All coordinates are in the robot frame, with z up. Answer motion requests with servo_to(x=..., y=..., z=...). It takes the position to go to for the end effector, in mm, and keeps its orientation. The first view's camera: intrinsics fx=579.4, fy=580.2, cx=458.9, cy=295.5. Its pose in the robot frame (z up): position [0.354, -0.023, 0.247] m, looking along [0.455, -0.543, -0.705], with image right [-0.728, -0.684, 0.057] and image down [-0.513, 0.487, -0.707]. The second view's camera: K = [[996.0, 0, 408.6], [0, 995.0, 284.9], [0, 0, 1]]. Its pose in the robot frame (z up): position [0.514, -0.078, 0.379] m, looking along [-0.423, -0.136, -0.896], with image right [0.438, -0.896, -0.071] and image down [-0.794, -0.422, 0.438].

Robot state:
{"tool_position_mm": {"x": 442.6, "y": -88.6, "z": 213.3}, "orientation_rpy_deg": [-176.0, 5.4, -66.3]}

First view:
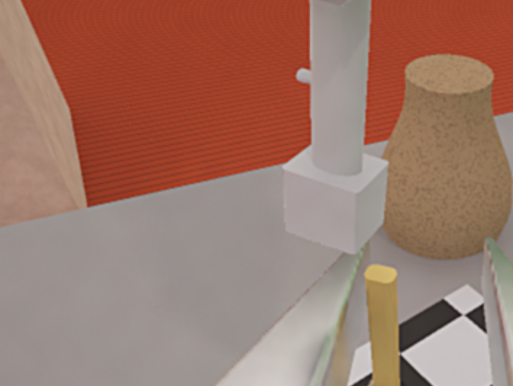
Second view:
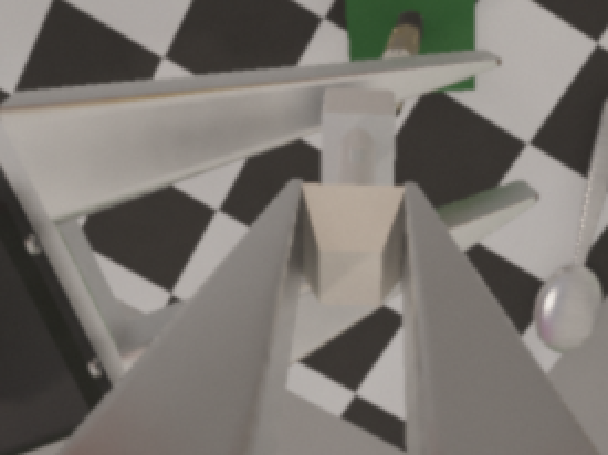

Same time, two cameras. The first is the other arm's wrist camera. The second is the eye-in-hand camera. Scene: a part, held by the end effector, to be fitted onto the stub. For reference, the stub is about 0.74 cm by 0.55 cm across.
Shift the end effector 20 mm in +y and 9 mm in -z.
servo_to(x=442.6, y=-68.6, z=204.3)
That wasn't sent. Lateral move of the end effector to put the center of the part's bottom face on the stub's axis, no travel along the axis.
servo_to(x=433.6, y=-93.5, z=213.3)
